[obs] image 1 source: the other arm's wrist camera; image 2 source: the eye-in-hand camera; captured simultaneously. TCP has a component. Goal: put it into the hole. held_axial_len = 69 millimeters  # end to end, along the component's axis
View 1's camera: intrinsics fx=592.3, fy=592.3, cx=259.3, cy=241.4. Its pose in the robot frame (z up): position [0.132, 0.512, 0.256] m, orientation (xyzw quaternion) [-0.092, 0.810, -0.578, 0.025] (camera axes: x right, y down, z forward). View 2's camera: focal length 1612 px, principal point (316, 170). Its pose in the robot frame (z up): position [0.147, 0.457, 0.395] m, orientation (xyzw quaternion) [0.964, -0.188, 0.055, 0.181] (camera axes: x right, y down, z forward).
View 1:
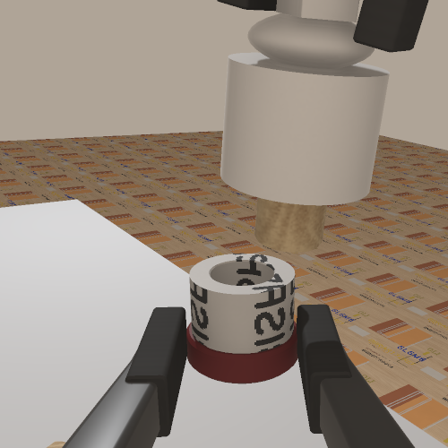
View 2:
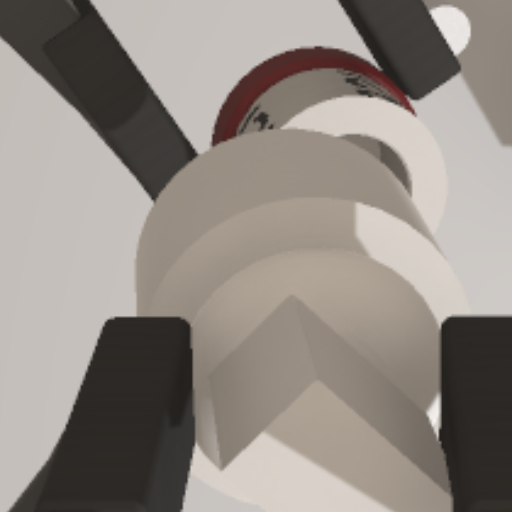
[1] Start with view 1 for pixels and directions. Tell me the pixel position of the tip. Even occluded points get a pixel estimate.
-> (287, 239)
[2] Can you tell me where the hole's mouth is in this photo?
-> (242, 272)
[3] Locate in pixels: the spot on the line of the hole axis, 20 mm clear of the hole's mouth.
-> (241, 196)
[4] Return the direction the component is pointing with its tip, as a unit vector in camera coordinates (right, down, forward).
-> [-0.09, 0.92, 0.39]
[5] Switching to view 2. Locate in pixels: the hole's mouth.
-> (350, 194)
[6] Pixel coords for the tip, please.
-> (271, 229)
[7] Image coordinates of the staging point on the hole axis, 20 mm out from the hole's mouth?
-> (390, 243)
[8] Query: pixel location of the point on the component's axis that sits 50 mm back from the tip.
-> (320, 397)
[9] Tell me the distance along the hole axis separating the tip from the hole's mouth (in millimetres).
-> 11.4 mm
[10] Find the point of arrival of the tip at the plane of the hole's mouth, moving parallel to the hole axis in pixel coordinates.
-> (253, 201)
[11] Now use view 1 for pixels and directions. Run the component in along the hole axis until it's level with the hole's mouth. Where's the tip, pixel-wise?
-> (287, 282)
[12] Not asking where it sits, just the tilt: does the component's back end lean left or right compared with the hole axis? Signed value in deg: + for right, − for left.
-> 5
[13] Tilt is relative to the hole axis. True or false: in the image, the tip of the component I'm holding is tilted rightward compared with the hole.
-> False
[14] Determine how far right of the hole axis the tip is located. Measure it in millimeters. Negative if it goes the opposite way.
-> 11.2
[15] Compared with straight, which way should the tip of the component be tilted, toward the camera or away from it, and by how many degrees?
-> Toward the camera, 3°
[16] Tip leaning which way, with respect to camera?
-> Away from the camera.
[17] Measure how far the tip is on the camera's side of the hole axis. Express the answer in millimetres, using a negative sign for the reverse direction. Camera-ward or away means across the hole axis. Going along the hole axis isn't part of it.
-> 6.7
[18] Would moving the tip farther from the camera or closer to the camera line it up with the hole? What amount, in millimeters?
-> farther, 6.7 mm
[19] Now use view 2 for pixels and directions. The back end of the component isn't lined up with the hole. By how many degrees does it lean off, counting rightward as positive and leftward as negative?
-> -6°
